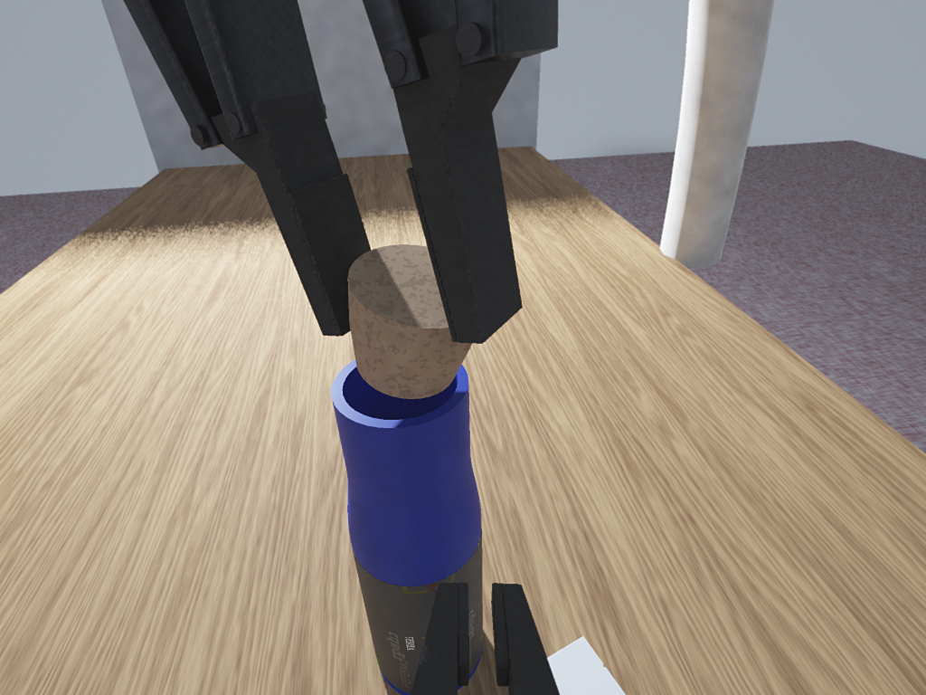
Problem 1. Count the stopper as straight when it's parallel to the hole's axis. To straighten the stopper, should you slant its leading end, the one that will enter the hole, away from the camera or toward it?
toward
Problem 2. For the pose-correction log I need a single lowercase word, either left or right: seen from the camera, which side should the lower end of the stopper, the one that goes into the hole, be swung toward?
right
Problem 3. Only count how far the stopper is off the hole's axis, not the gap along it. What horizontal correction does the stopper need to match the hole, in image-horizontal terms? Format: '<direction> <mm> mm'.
left 2.4 mm
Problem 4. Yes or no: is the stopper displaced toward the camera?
Yes
